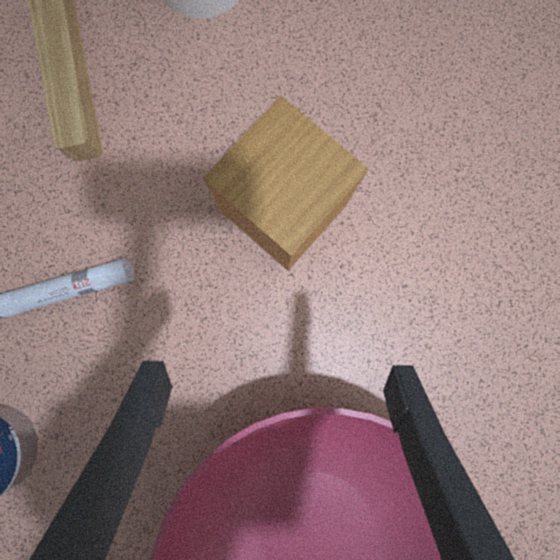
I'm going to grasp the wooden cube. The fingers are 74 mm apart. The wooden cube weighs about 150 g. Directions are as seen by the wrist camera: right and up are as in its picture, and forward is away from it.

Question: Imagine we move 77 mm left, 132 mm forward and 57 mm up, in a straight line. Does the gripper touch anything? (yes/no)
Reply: yes
